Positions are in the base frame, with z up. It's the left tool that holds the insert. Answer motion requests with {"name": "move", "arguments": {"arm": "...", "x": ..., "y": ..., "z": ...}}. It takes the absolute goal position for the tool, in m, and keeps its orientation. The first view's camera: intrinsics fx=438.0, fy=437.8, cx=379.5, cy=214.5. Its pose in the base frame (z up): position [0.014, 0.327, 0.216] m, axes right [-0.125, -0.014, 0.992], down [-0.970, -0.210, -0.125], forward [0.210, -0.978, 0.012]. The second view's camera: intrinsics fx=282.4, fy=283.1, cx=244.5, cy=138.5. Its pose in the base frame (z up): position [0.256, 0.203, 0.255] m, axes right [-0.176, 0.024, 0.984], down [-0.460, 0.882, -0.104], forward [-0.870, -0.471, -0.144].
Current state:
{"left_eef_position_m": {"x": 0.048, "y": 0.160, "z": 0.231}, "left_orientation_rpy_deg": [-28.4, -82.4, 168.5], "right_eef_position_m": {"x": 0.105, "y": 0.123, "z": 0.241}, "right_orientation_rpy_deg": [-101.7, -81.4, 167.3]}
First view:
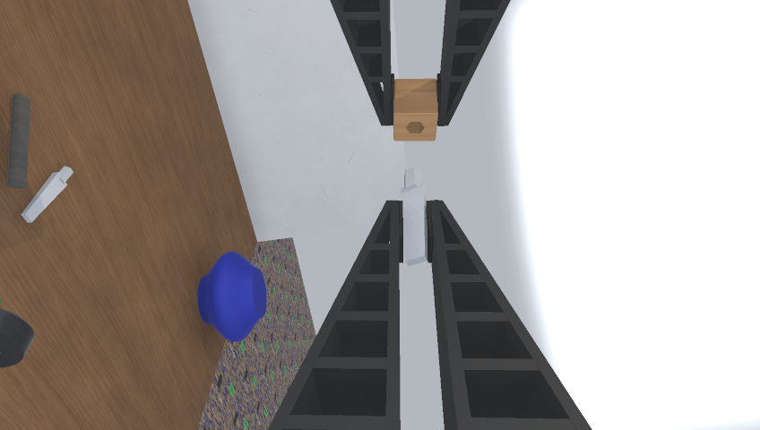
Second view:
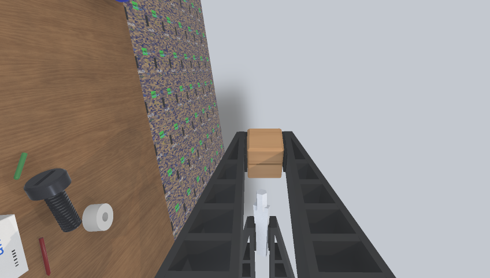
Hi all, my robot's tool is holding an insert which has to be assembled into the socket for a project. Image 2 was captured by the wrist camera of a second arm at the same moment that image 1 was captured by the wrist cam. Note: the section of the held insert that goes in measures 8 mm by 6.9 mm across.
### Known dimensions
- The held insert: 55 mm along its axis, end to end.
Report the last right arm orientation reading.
[-101.7, -81.4, 167.3]
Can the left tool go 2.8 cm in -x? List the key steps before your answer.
Now at {"x": 0.048, "y": 0.160, "z": 0.231}
Move by {"x": -0.028, "y": 0.000, "z": 0.000}
x: 0.048 - 0.028 = 0.020
y: 0.160 + 0.000 = 0.160
z: 0.231 + 0.000 = 0.231
So: {"name": "move", "arguments": {"arm": "left", "x": 0.020, "y": 0.160, "z": 0.231}}
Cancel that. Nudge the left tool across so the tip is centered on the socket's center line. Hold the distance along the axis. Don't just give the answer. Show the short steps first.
Now at {"x": 0.048, "y": 0.160, "z": 0.231}
Move by {"x": 0.000, "y": 0.001, "z": 0.001}
x: 0.048 + 0.000 = 0.048
y: 0.160 + 0.001 = 0.161
z: 0.231 + 0.001 = 0.232
So: {"name": "move", "arguments": {"arm": "left", "x": 0.048, "y": 0.161, "z": 0.232}}
